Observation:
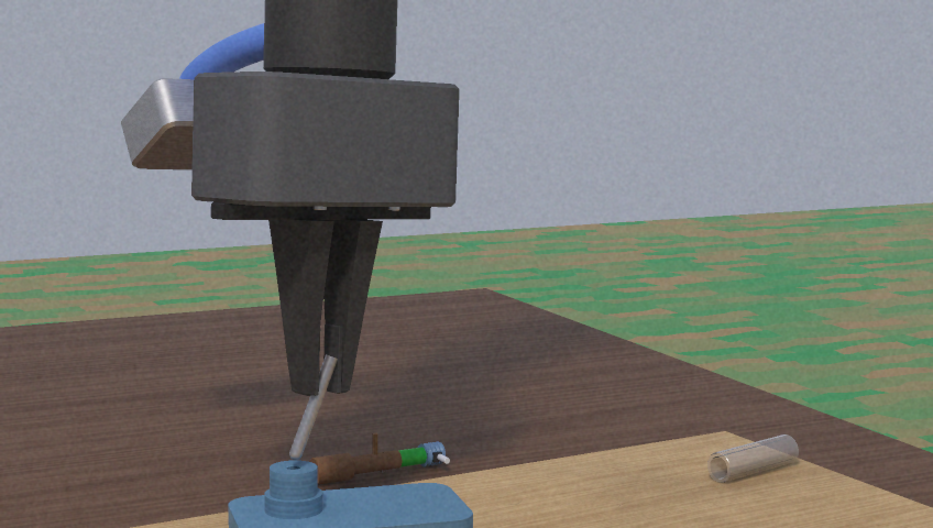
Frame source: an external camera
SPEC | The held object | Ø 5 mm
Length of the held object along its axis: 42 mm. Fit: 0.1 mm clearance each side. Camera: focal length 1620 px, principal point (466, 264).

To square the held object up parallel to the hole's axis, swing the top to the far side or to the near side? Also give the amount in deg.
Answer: Near side, 13 degrees

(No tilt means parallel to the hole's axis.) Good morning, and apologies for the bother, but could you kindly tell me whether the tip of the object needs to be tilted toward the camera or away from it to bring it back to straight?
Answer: Away

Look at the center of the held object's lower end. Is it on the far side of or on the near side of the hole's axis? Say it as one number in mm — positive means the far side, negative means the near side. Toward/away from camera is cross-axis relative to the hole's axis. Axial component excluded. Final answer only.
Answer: -1.7

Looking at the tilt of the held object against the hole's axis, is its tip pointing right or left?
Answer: Left

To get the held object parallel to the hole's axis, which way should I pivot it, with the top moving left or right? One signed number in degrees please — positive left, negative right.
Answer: 21
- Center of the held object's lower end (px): (293, 459)
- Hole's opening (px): (293, 467)
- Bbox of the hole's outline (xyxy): [286, 465, 300, 469]
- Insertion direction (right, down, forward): [-0.01, 0.99, 0.17]
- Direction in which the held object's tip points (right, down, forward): [-0.34, 0.94, -0.08]
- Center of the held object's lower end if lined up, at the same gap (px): (293, 458)
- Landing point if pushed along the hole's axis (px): (293, 468)
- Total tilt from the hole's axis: 24 degrees
